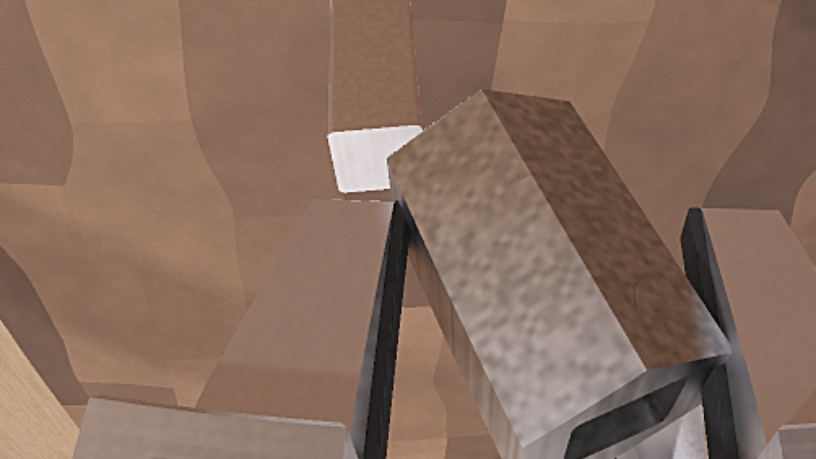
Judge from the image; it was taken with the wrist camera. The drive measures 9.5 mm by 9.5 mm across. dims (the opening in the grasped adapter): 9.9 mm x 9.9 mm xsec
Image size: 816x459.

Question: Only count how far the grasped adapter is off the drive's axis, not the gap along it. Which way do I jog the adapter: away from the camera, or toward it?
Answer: away

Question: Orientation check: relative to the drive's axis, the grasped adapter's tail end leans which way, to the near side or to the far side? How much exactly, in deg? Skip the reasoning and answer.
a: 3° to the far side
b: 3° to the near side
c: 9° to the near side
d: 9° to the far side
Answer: a

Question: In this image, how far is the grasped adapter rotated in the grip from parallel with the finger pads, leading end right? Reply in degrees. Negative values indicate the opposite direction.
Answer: -25

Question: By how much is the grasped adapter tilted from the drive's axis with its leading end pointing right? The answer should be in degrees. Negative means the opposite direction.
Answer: -16

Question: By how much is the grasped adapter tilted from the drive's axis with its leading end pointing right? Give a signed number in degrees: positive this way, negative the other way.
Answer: -16
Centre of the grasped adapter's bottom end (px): (479, 162)
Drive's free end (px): (378, 160)
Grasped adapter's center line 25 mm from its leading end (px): (603, 389)
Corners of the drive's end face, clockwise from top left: (326, 132), (421, 124), (427, 185), (339, 193)
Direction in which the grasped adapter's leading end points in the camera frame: [-0.41, -0.68, 0.61]
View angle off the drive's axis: 49°
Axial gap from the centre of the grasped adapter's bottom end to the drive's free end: 6.0 mm
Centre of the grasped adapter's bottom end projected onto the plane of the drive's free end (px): (471, 116)
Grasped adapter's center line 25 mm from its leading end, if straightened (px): (518, 407)
